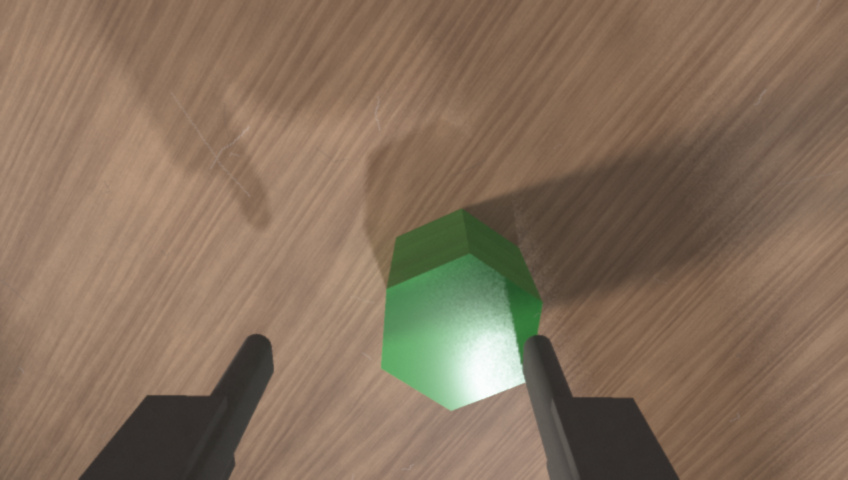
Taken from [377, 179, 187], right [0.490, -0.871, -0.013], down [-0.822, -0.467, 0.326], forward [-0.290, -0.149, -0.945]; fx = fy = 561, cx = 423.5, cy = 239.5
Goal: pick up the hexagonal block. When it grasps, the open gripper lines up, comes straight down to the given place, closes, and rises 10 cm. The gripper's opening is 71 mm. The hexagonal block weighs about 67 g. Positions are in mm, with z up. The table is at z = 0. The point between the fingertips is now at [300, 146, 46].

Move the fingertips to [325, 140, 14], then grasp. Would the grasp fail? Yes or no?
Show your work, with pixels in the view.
Open fingertips: [349, 255] and [565, 255]
Their height above the table: 14 mm
Way in: clear.
The fingers overlap it by 31 mm from their tips.
Width at the pads: 43 mm
Once gripped, the pads press on it head-on.
Weight: about 67 g
Center of mass: [456, 302], 13 mm horizontally from the middle of where it's gripped
The pads can hold that.
Answer: No

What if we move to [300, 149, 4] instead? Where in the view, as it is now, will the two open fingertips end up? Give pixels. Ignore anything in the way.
[299, 291] and [498, 291]
